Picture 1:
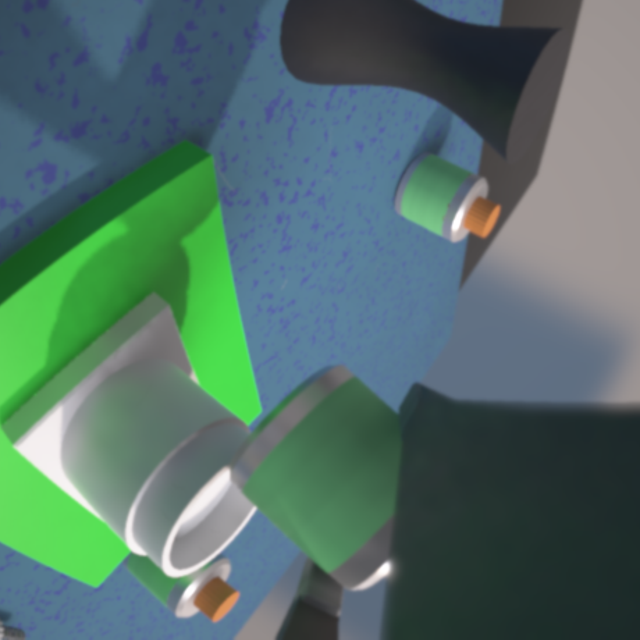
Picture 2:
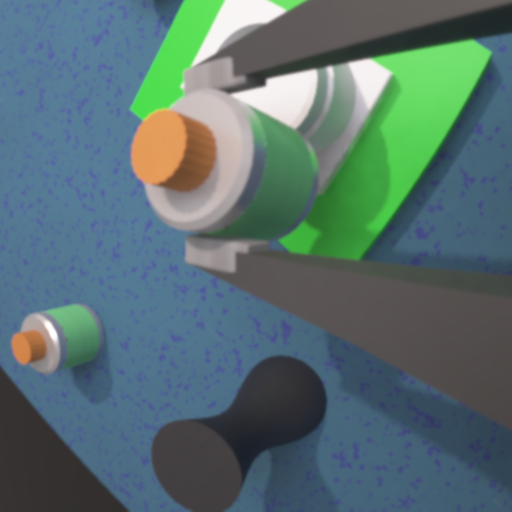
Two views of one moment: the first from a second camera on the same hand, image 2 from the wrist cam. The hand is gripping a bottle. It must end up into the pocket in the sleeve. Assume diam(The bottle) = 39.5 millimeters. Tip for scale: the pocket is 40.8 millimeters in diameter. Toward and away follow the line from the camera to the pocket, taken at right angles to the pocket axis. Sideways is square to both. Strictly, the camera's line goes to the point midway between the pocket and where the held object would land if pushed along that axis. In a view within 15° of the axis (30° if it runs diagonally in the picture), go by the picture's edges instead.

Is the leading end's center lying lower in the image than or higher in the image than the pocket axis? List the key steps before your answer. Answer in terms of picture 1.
Leading end at (282, 418), pocket at (222, 514)
Gap along the axis ≈ 4.2 mm
Pushed straight in, it lands at (269, 408)
Its miss has a component of 112.4 px up in the image
Scale that way ≈ 3.8 px/mm
Offset = 112.4 / 3.8 = 29.6 mm
Answer: higher
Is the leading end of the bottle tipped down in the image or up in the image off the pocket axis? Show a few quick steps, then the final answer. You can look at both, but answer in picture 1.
Leading end at (282, 418)
30 mm back along its center line: (376, 505)
If it were straight, that would be at (387, 490)
The difference has a component of 16.2 px down in the image
At about 4.24 px/mm, that's 16.2 / 4.24 = 3.8 mm
Its tail end leans asin(3.8 / 30) = 7° that way, so its leading end points up in the image
Answer: up
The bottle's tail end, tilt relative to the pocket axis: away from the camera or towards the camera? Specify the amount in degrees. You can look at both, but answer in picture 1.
11° away
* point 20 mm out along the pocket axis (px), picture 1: (280, 560)
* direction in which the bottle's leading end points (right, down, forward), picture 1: [-0.75, -0.64, 0.18]
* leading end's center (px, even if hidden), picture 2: (268, 183)
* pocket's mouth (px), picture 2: (256, 79)
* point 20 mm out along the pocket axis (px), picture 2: (226, 70)
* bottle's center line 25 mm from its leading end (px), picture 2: (223, 167)
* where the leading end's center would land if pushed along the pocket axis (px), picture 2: (274, 183)
